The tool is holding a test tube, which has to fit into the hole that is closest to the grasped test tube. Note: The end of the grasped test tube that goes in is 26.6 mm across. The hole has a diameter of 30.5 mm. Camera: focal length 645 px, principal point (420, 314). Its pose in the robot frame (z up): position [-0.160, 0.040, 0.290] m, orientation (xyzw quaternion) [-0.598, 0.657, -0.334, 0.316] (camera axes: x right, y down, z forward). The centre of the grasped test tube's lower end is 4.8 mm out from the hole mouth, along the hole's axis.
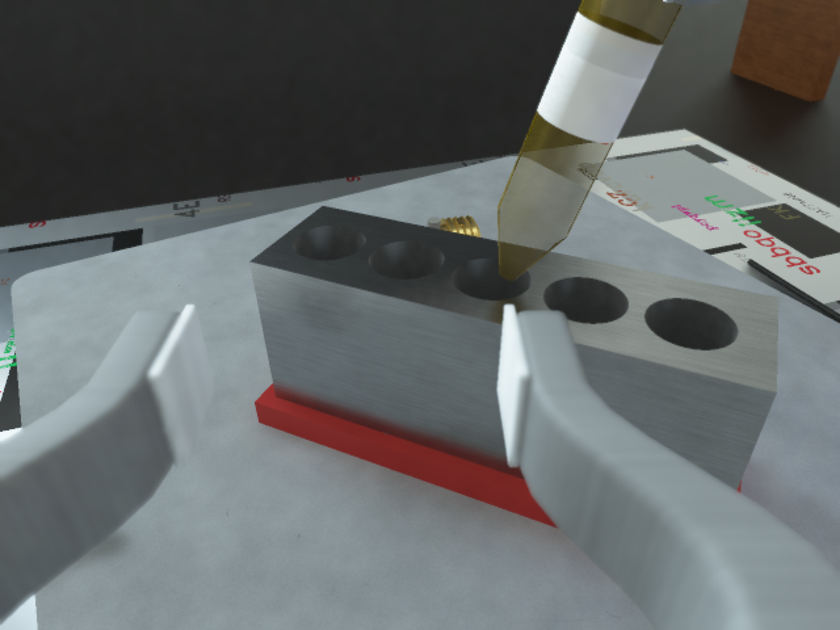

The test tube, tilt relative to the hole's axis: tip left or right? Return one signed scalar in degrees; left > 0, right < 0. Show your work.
Tip at (507, 275)
50 mm back along its center line: (563, 152)
If it were straight, that would be at (517, 145)
The difference has a component of 46.9 px right
At about 3.09 px/mm, that's 46.9 / 3.09 = 15.2 mm
Its upper end leans asin(15.2 / 50) = 18° that way, so its tip points left
Answer: +18
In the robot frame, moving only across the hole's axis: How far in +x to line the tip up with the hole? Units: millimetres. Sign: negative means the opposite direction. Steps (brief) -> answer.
Move right ≈ -6.0 mm, along [-0.22, -0.98, 0.00]
Move away from the camera ≈ 5.0 mm, along [0.98, -0.22, 0.00]
x: -6.0 × -0.22 + 5.0 × 0.98 = 6.2 mm
Answer: +6.2
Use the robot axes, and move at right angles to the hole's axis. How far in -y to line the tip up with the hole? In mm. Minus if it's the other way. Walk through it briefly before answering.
Move right ≈ -6.0 mm, along [-0.22, -0.98, 0.00]
Move away from the camera ≈ 5.0 mm, along [0.98, -0.22, 0.00]
y: -6.0 × -0.98 + 5.0 × -0.22 = 4.8 mm
Answer: -4.8
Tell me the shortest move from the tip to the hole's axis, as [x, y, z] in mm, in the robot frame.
[6.2, 4.8, 0.0]
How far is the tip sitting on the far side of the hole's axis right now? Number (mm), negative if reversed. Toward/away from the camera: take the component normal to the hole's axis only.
-5.0
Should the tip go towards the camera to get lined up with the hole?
no
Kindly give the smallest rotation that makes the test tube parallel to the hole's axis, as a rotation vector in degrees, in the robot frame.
[-18, 2, 0]
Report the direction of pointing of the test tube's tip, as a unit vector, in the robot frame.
[0.04, 0.30, -0.95]
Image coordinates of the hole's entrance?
(491, 278)
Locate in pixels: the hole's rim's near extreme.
(489, 300)
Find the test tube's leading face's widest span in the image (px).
18 px
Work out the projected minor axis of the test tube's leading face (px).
8 px
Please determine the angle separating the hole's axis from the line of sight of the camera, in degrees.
58°
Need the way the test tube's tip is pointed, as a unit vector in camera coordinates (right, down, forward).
[-0.29, 0.77, 0.57]
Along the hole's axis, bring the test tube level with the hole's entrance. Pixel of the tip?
(506, 286)
